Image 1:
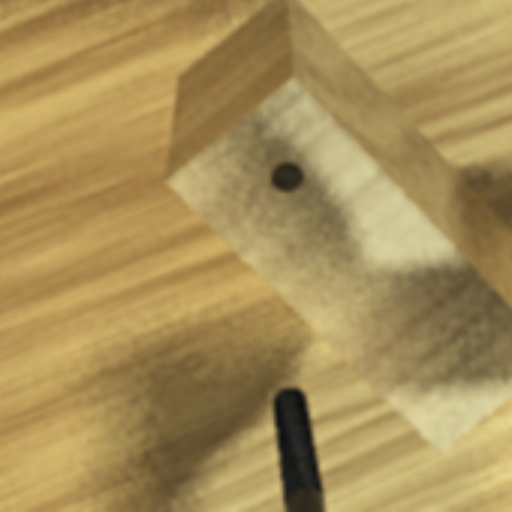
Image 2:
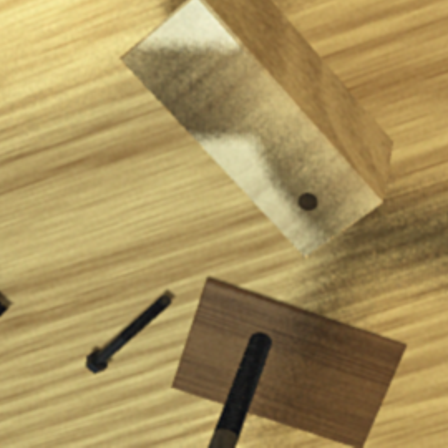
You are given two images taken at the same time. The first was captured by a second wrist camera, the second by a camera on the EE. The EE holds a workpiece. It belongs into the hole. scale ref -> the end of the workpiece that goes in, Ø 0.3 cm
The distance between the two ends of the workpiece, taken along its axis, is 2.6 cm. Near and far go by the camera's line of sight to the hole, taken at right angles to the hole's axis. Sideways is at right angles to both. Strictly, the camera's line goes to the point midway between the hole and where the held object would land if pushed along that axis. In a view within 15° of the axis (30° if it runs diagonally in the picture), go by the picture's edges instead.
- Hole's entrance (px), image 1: [287, 177]
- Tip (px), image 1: [290, 402]
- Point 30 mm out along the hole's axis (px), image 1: [297, 341]
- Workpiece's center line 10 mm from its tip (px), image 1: [299, 471]
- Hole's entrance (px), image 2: [307, 201]
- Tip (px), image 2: [261, 340]
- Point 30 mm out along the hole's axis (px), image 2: [269, 301]
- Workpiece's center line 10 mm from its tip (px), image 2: [237, 404]
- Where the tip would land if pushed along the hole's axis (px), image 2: [312, 202]
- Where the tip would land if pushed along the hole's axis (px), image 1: [279, 177]
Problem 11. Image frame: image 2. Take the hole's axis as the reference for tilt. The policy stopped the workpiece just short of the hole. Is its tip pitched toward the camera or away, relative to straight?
Its tip is pitched toward the camera.
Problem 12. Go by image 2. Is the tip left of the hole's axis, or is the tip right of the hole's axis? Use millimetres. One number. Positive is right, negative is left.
+0.8
